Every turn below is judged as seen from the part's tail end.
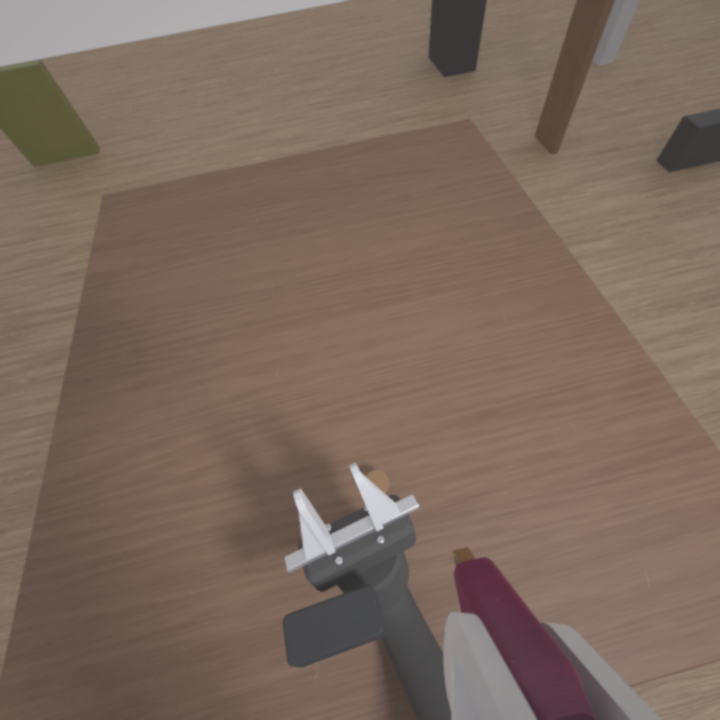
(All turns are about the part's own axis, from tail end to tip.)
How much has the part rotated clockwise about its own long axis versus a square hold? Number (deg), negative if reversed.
-18
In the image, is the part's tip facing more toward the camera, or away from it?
Away
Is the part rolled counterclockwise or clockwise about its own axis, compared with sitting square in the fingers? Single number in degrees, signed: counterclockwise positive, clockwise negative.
18
